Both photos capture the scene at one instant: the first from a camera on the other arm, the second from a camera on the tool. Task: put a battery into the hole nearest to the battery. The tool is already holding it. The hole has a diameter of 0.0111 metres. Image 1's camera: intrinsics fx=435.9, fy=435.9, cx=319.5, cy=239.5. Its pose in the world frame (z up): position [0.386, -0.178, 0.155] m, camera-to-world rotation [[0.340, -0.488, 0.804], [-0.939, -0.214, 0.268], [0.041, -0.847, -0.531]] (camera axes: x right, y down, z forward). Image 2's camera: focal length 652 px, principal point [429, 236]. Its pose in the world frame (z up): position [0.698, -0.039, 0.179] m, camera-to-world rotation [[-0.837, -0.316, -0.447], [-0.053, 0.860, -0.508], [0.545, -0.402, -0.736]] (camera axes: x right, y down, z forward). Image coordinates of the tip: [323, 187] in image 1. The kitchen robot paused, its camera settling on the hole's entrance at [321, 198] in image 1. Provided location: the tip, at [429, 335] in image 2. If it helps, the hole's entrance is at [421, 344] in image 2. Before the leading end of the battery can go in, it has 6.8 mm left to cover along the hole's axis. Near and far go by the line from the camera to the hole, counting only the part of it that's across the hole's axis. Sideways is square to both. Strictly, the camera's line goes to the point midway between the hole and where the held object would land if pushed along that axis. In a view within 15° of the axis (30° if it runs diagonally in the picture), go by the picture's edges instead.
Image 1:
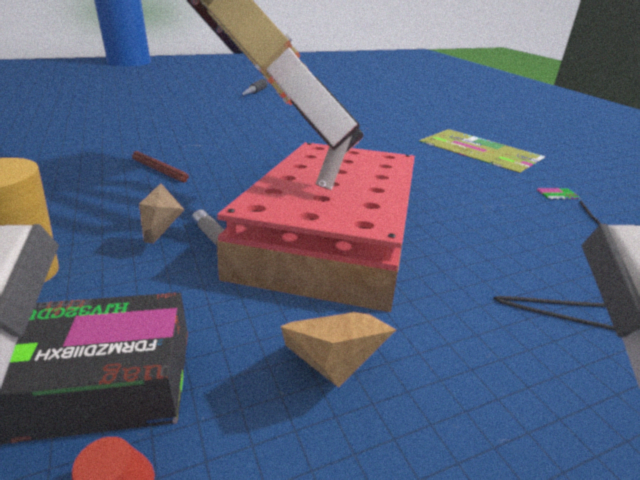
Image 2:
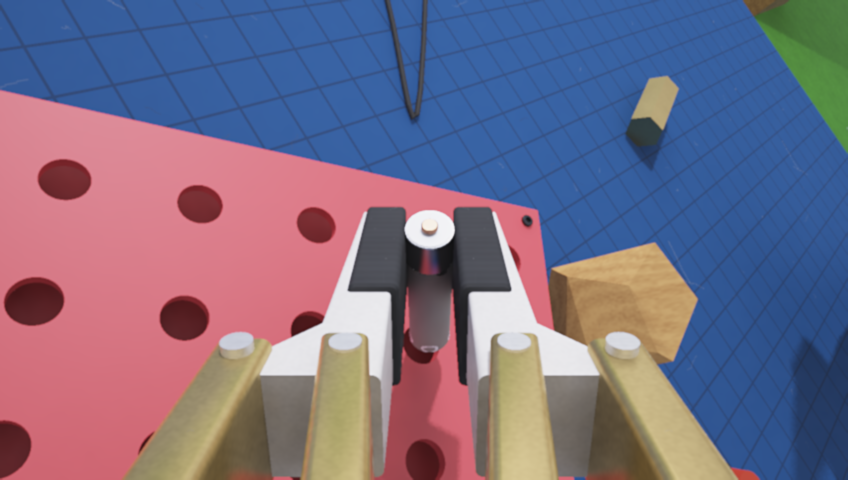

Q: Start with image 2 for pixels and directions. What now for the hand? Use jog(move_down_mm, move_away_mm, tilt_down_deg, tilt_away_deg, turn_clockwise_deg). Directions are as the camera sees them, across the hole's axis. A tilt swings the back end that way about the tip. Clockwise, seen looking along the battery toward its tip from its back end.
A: jog(0.7, 0.5, 24, 15, 0)
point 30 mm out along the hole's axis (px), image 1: [325, 149]
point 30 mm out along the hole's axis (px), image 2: [476, 306]
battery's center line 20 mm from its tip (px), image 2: [429, 292]
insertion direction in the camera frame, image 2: [-0.44, 0.42, 0.79]
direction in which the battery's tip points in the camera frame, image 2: [0.00, 0.62, 0.78]
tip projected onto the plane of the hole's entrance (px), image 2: [418, 342]
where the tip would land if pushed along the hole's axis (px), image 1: [322, 198]
